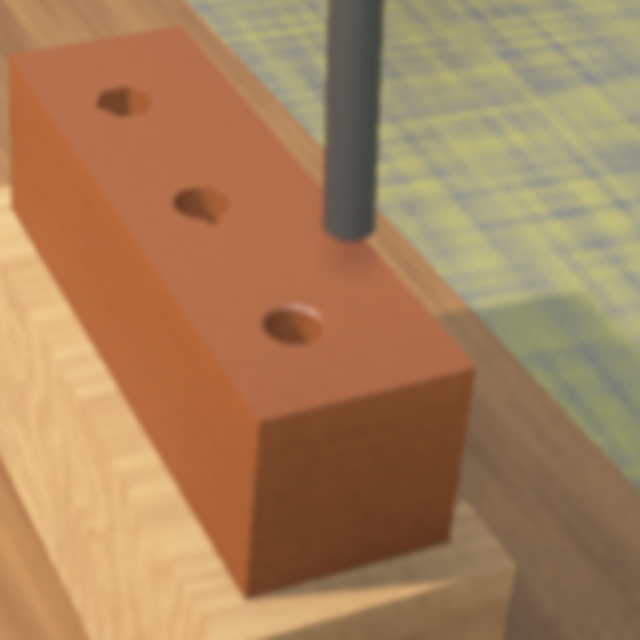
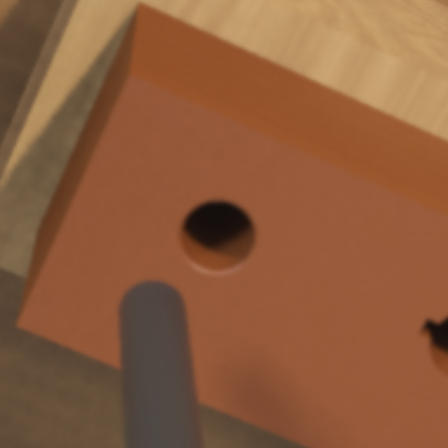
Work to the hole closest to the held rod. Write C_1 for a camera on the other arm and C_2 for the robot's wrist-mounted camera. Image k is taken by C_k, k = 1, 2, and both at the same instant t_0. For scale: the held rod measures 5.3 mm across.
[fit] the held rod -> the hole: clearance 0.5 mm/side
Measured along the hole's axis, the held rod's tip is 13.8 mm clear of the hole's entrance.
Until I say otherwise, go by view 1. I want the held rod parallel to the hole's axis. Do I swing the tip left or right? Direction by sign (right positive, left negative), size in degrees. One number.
-3
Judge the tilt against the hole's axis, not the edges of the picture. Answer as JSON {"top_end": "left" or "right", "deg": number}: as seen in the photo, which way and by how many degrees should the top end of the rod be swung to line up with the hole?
{"top_end": "right", "deg": 3}
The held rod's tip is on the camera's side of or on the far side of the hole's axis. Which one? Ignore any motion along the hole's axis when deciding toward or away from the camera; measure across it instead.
Camera's side
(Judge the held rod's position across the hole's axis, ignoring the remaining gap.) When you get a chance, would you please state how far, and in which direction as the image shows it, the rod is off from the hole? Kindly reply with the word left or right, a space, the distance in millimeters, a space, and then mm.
right 4.7 mm
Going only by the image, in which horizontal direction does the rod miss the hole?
Rightward
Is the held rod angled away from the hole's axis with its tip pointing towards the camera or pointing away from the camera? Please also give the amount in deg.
Towards, 1 deg
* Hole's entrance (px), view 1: [293, 324]
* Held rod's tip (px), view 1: [348, 232]
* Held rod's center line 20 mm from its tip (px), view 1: [354, 53]
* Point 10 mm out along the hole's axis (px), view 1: [300, 245]
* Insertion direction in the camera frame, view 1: [-0.02, 0.87, 0.49]
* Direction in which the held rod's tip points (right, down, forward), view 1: [0.04, 0.89, 0.46]
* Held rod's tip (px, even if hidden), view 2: [152, 308]
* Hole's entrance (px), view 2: [217, 237]
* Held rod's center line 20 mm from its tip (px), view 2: [161, 410]
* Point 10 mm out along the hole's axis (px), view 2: [217, 280]
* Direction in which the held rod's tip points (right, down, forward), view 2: [-0.06, -0.43, 0.90]
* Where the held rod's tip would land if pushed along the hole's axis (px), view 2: [156, 246]
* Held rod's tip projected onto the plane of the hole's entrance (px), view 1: [337, 343]
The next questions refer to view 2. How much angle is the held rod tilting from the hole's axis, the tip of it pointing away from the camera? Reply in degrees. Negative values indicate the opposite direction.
1
